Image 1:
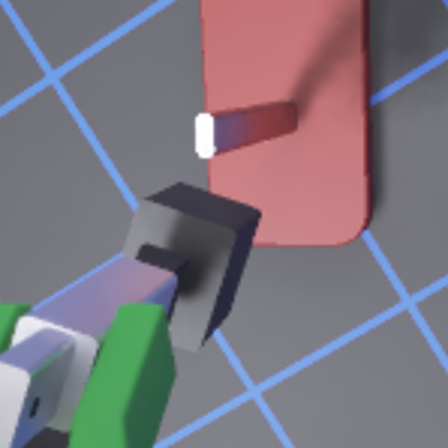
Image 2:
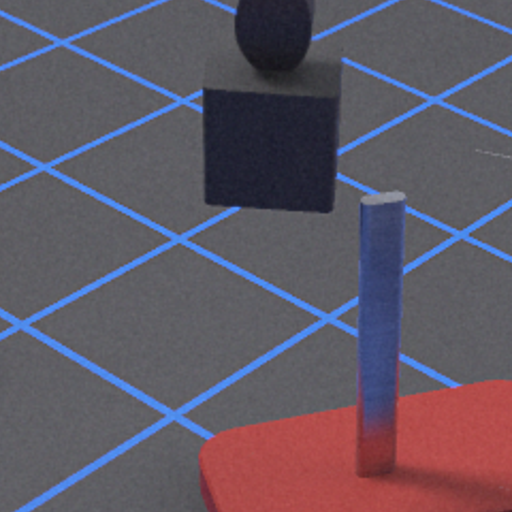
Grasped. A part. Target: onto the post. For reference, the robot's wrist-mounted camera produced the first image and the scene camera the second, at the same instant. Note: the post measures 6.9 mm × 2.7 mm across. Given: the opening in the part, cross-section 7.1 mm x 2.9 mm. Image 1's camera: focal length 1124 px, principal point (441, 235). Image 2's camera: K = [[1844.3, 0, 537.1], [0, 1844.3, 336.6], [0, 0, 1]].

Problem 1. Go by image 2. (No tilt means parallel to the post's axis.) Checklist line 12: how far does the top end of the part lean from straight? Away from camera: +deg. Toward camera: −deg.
-5.8°
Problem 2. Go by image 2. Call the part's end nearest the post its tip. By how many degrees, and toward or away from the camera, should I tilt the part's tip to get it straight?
5.8 degrees, toward the camera.
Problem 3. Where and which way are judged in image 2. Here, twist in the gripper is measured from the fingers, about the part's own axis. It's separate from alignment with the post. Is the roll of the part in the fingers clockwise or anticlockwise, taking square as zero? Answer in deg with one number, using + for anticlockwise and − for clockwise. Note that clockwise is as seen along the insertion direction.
-19.4
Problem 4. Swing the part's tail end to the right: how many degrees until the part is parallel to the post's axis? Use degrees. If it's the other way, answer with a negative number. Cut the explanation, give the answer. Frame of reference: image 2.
-1.5
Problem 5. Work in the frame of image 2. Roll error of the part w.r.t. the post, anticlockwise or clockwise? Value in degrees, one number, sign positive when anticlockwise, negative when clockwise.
-20.0
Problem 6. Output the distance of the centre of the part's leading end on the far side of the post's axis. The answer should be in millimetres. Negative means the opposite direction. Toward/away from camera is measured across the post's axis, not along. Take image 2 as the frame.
-6
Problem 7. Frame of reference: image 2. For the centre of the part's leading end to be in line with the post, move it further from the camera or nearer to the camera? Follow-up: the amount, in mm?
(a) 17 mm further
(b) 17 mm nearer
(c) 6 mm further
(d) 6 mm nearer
c
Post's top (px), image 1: (205, 135)
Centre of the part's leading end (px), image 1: (202, 250)
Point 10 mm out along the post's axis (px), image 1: (182, 141)
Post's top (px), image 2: (383, 198)
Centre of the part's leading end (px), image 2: (272, 180)
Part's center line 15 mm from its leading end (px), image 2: (273, 92)
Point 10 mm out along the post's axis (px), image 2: (384, 138)
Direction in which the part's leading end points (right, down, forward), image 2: [-0.11, 0.74, 0.66]
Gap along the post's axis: 6 mm
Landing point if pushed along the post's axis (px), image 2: (272, 217)
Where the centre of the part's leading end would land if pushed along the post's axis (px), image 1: (215, 243)
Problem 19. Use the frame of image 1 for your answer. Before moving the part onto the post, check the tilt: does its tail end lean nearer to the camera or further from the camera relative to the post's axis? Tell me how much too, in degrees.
Nearer, 5.5°
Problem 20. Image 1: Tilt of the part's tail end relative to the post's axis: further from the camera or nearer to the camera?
Nearer
